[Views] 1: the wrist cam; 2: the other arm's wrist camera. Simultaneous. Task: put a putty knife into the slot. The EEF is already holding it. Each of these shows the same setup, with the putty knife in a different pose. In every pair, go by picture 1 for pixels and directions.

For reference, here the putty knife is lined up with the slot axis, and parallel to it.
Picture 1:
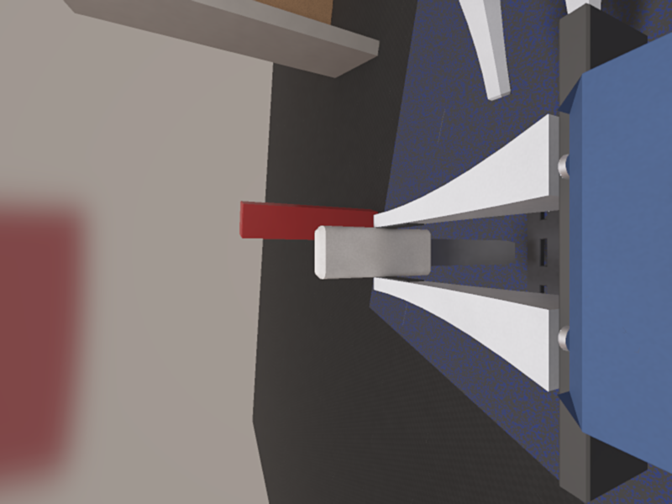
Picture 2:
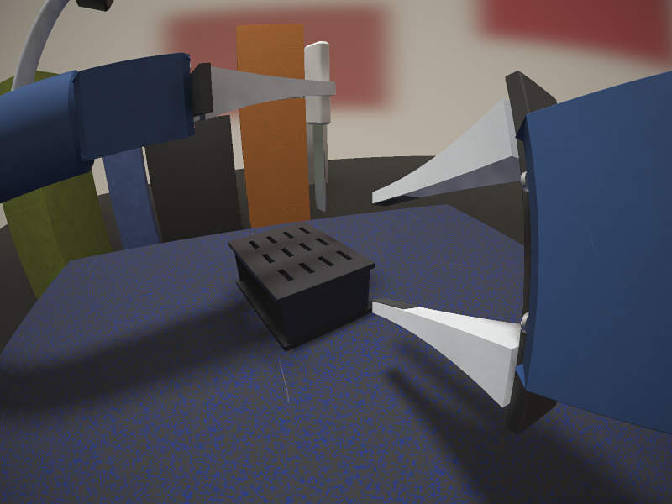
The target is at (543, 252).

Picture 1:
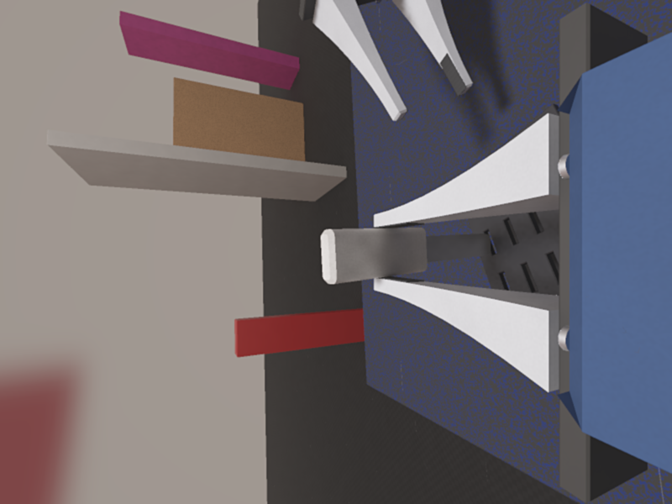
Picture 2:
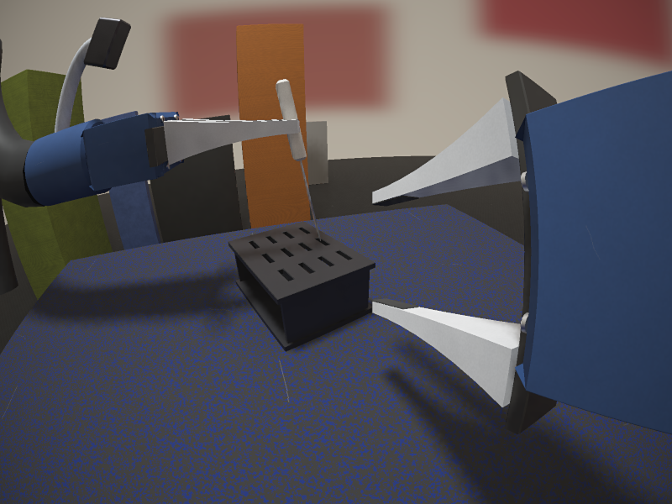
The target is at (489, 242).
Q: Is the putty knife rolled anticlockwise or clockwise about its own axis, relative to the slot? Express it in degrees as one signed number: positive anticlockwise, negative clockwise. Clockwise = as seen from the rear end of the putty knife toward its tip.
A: -23
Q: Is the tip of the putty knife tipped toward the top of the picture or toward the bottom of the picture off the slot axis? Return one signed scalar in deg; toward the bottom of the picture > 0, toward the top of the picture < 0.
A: -3
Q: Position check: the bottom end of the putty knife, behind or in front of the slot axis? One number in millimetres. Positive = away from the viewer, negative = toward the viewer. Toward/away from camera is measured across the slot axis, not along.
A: -2.1
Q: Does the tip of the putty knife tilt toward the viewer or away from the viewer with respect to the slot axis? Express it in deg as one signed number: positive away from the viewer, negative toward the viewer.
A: +10
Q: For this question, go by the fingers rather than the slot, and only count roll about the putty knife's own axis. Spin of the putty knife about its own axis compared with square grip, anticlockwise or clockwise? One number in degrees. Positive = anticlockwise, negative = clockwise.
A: 0
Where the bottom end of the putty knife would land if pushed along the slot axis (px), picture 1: (492, 244)
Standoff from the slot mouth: 2.1 mm

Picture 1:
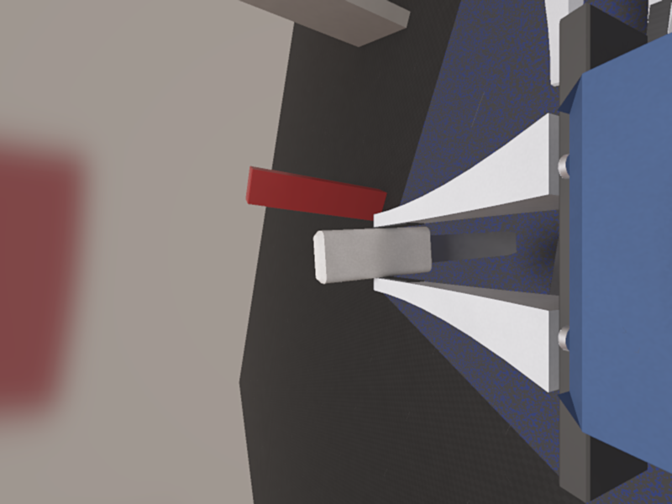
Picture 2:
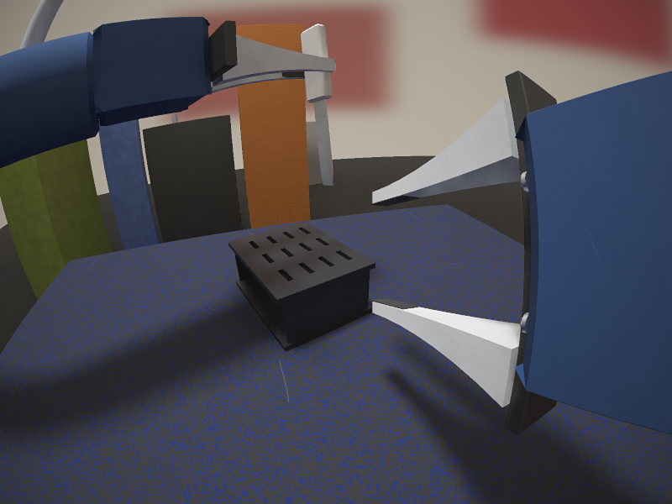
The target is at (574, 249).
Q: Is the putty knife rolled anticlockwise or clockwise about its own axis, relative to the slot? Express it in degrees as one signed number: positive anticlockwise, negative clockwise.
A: +6
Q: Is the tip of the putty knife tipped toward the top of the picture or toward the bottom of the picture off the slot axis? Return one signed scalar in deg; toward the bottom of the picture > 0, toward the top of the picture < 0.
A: -8
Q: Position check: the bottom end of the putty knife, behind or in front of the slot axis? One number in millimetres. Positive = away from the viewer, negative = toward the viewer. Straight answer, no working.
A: +7.5
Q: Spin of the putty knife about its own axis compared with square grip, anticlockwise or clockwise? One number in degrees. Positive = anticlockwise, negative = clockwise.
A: 0
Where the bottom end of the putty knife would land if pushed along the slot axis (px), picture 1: (561, 248)
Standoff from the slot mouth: 46.3 mm

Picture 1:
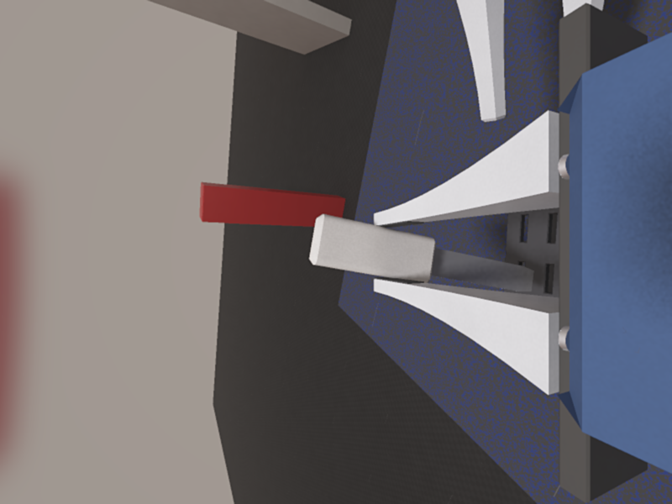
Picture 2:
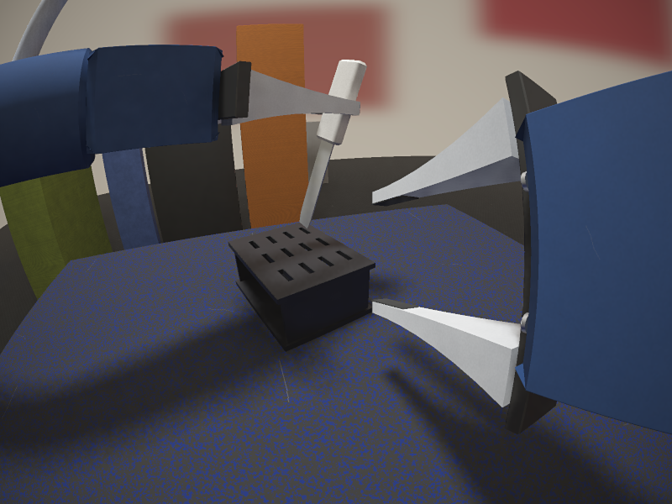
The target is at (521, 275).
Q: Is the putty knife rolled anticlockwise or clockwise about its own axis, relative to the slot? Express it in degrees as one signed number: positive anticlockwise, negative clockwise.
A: +3
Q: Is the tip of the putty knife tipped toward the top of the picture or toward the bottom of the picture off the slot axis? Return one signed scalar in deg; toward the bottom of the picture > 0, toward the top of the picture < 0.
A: +13
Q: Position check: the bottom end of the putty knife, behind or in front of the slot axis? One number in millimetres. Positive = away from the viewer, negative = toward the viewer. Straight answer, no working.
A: -15.9
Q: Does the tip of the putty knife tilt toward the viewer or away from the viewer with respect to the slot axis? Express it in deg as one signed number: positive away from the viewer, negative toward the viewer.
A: -13
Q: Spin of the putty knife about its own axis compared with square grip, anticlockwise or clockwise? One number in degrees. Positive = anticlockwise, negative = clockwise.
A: +1
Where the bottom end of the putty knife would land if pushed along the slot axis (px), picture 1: (548, 279)
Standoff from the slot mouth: 18.2 mm

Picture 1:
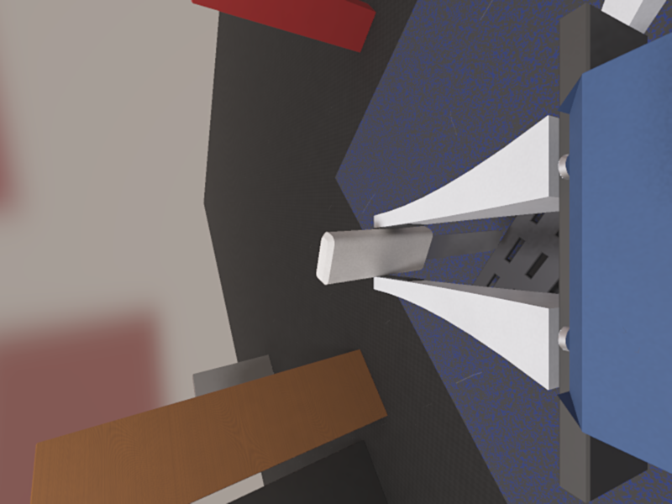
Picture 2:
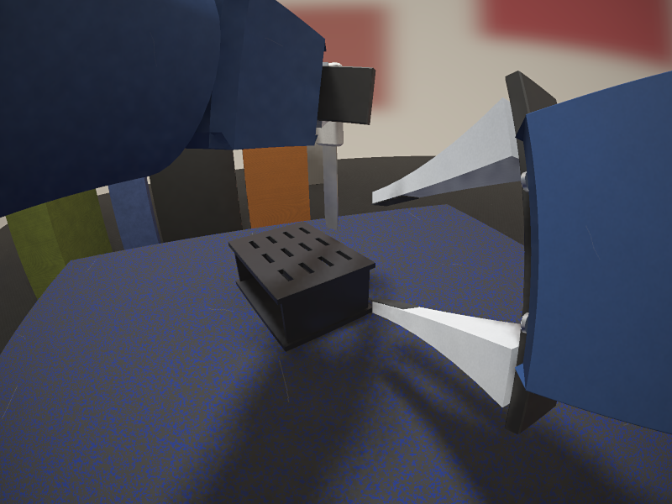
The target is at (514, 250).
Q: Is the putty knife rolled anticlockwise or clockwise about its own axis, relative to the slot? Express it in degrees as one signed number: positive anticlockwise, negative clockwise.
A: +10
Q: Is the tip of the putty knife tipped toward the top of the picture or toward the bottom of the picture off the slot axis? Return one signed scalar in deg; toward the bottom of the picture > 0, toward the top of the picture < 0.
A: 0
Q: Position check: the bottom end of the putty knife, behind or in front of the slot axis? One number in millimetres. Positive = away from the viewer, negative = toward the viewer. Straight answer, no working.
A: +1.8
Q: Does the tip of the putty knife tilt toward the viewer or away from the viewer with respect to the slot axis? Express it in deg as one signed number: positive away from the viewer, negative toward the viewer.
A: 0
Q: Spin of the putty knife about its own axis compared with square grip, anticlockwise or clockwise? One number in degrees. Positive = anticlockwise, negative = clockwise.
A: -26
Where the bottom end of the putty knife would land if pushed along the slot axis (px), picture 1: (509, 238)
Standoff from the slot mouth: 11.1 mm
